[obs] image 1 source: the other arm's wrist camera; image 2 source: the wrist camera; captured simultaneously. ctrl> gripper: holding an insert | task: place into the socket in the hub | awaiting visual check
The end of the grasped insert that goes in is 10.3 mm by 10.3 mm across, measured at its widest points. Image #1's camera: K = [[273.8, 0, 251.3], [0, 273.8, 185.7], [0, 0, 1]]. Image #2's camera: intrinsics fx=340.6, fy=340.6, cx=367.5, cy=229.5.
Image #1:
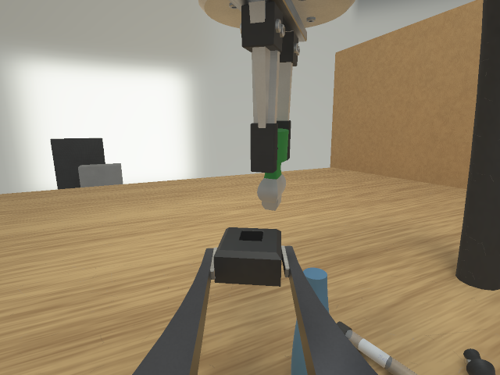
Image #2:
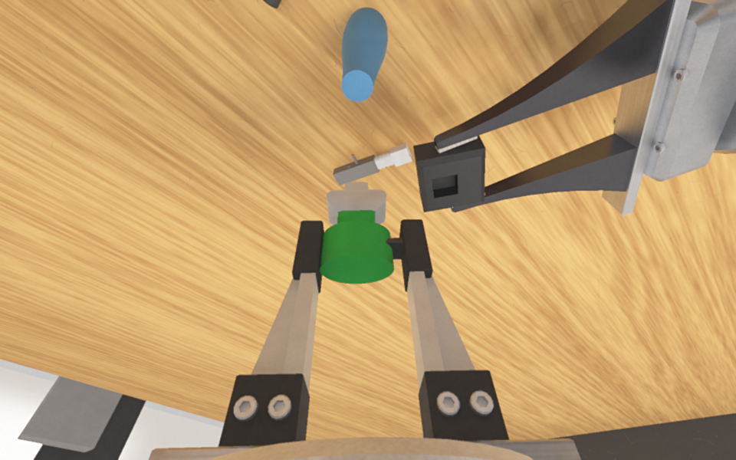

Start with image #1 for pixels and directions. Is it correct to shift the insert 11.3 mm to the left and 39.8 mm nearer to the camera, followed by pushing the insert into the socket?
No. Turn the insert 12° anticlockwise, as seen from its rear end. Then make that move, and push it straight in.
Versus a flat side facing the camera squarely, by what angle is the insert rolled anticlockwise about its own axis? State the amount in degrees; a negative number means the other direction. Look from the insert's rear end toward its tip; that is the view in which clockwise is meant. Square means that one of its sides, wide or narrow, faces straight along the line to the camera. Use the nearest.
-13
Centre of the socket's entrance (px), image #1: [251, 235]
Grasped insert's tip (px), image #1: [271, 208]
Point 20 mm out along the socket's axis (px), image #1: [251, 198]
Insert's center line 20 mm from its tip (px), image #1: [272, 178]
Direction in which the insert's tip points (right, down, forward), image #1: [-0.03, 0.96, 0.29]
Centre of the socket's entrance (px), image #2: [445, 186]
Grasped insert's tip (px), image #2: [356, 188]
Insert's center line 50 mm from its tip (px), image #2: [357, 269]
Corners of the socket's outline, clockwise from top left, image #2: [432, 179], [457, 174], [458, 194], [434, 198]
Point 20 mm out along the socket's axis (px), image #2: [454, 215]
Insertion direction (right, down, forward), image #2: [-0.02, -0.69, 0.72]
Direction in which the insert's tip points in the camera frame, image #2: [-0.03, -0.67, 0.74]
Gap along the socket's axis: 0.3 mm
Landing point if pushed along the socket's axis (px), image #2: [356, 187]
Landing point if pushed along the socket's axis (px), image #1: [271, 208]
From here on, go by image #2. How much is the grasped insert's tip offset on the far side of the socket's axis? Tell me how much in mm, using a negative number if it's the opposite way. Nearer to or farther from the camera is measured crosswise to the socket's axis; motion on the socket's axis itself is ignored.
-8.0
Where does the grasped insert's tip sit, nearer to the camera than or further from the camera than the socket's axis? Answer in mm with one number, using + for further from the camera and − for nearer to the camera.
-8.0
